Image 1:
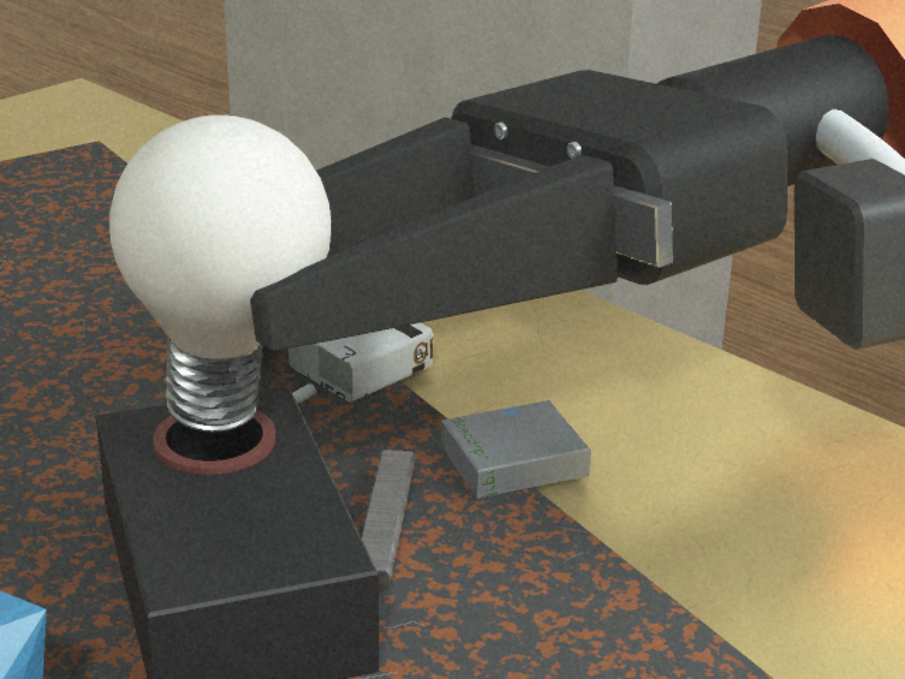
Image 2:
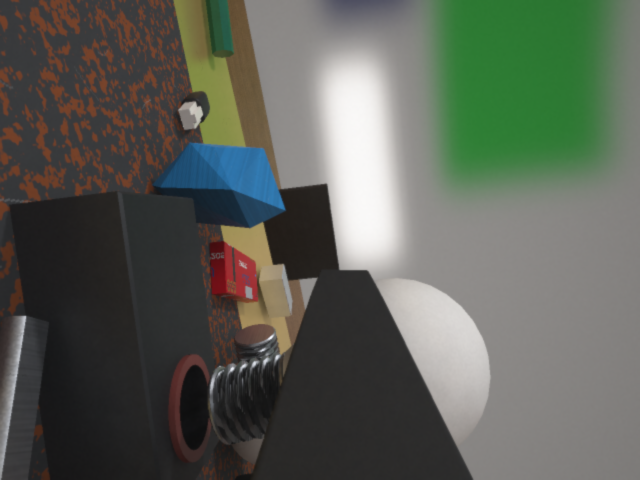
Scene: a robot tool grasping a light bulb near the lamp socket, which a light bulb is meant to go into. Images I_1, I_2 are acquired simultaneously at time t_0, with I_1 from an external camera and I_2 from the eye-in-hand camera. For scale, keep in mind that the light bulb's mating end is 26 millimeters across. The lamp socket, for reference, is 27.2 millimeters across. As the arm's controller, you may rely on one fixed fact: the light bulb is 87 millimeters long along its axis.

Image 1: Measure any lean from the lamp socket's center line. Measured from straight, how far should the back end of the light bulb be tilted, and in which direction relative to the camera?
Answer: 8°, away from the camera

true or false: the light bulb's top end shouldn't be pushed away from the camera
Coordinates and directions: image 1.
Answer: false

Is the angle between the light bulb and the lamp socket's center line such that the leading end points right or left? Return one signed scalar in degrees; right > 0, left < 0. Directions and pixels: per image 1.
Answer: -5

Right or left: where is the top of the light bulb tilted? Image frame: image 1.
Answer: right
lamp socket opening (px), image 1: (214, 434)
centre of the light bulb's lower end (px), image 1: (211, 405)
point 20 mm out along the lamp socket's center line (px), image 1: (210, 372)
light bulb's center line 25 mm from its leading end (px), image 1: (215, 332)
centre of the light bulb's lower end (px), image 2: (223, 405)
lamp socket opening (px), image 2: (195, 406)
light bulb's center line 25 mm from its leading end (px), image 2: (293, 389)
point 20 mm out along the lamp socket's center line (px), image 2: (253, 401)
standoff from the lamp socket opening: 9.4 mm
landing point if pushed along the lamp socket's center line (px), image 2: (196, 407)
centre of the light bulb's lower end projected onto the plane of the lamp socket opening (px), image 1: (213, 433)
